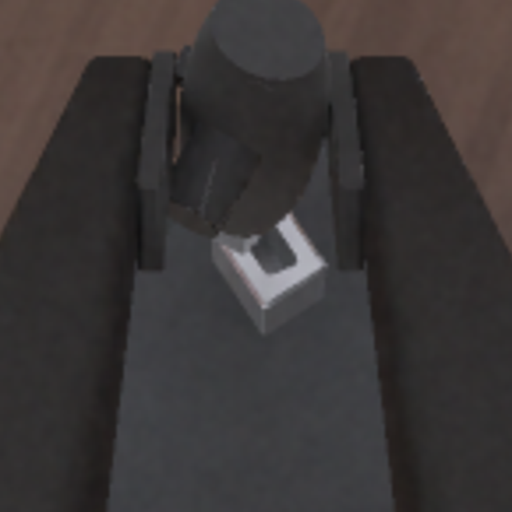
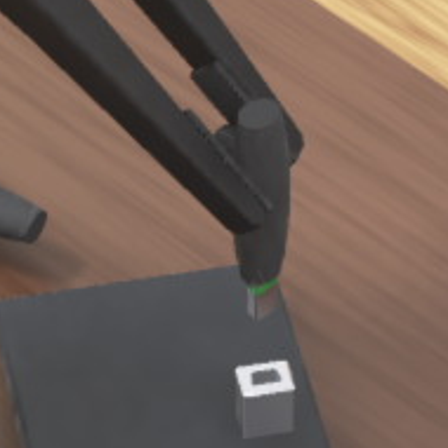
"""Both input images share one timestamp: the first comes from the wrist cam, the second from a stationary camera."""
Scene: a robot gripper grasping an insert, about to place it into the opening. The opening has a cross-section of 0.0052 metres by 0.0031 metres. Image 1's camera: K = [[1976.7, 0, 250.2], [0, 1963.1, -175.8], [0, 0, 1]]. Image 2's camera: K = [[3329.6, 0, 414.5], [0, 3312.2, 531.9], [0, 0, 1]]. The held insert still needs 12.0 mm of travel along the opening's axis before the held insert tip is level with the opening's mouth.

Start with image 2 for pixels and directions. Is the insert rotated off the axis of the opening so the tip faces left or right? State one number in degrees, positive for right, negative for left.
+1

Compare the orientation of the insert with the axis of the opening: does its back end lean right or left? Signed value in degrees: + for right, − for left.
-1

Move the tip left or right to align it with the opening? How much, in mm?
right, 0.7 mm

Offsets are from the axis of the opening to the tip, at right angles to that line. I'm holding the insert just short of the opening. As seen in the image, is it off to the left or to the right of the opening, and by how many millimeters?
To the left, 0.7 mm

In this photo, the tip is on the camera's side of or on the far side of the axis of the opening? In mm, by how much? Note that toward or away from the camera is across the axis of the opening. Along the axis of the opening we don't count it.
far side, 3.5 mm

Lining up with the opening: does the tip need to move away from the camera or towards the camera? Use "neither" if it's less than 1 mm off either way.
towards

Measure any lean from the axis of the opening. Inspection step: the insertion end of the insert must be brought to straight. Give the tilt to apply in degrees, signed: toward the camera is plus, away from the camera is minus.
3°

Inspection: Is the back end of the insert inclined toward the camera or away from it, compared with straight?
The back end is inclined 3° toward the camera.

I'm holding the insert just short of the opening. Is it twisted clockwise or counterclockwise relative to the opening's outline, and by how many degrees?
Counterclockwise, 28 degrees.

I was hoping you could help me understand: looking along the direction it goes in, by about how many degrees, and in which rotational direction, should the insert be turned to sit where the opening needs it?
28° clockwise
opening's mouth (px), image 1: (268, 246)
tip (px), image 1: (230, 232)
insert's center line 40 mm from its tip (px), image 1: (261, 62)
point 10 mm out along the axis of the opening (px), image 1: (269, 215)
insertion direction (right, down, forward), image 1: [0.00, 0.44, 0.90]
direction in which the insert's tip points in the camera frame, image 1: [-0.06, 0.44, 0.89]
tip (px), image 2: (261, 310)
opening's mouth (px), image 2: (265, 376)
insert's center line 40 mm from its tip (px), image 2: (259, 138)
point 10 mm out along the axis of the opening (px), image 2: (266, 335)
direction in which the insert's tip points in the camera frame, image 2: [-0.03, 0.59, 0.80]
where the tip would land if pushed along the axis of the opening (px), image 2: (261, 360)
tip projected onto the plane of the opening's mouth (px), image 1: (231, 268)
